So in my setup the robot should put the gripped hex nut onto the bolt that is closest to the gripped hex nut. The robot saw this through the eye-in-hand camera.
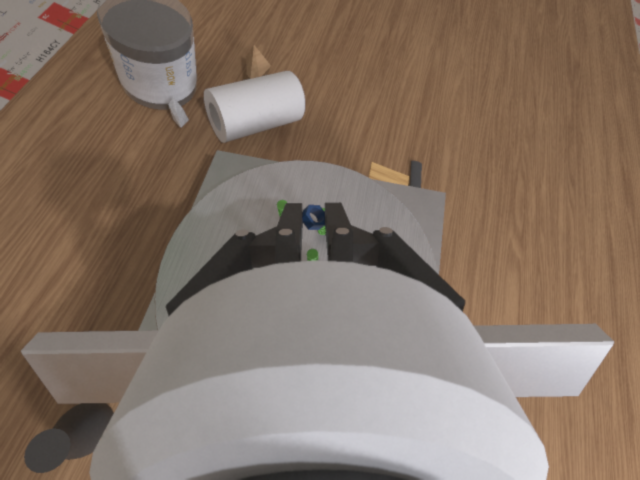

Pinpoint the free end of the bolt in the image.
(312, 253)

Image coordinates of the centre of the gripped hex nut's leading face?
(310, 220)

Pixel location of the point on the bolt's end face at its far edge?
(312, 248)

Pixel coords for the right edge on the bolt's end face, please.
(318, 253)

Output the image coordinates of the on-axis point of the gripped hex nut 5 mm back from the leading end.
(316, 215)

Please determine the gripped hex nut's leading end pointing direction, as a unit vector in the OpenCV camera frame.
[-0.53, 0.38, 0.76]

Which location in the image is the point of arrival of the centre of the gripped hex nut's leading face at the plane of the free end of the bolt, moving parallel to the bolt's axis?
(311, 241)

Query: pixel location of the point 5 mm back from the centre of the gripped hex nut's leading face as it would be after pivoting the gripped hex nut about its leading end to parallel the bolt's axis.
(310, 214)

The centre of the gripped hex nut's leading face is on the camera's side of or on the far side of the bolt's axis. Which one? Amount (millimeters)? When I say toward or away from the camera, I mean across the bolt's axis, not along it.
Far side, 6.8 mm

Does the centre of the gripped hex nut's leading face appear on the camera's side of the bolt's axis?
No
